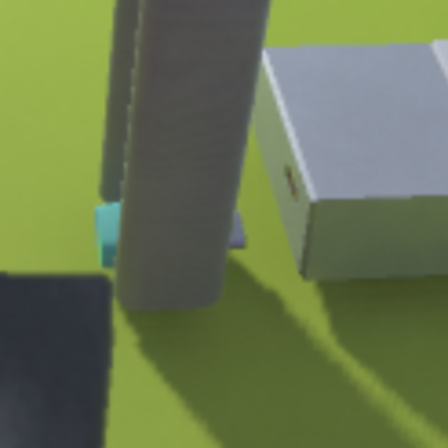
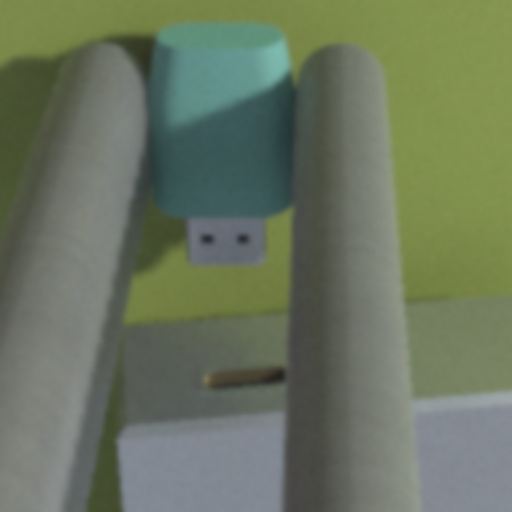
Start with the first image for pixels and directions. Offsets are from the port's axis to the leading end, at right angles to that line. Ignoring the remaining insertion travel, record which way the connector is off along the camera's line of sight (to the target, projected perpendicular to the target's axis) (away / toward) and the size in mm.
Away, 5.1 mm

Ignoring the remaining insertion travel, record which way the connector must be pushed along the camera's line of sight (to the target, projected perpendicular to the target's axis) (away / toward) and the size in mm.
Toward, 5.1 mm

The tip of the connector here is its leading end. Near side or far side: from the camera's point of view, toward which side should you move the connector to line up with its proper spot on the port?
Near side

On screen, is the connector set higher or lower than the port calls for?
lower
